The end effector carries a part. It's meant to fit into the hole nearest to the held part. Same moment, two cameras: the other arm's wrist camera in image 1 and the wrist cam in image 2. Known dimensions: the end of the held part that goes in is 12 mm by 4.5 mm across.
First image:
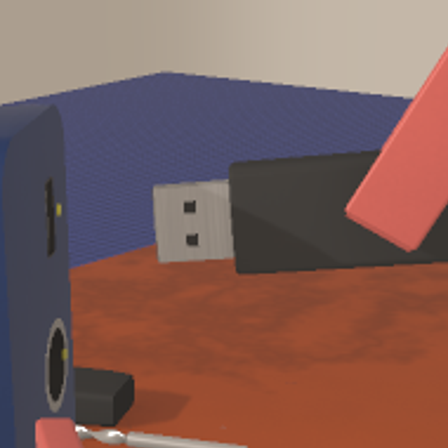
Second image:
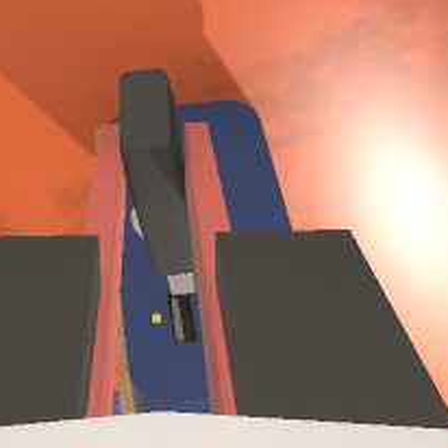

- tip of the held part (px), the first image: [155, 224]
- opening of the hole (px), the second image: [181, 315]
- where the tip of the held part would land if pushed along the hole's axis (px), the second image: [184, 312]
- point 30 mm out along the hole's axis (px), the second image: [175, 231]
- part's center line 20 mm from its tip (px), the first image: [285, 214]

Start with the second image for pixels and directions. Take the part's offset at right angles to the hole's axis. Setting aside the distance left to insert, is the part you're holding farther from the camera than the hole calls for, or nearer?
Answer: Farther
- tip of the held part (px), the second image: [181, 266]

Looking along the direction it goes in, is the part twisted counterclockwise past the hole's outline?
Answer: No.

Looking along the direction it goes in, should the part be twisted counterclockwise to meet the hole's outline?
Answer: Yes.

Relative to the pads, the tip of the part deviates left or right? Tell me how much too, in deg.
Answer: 7 degrees right
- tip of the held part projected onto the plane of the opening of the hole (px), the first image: [49, 222]
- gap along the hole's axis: 17.4 mm
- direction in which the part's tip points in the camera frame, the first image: [-0.96, 0.06, 0.27]
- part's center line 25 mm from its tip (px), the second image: [165, 196]
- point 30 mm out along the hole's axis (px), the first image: [236, 220]
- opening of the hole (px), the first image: [50, 217]

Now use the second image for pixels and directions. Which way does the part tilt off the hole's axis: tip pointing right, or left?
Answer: right

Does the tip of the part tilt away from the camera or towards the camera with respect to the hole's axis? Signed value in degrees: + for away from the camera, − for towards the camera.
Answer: 4

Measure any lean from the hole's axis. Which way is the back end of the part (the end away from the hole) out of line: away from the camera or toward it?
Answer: Toward it
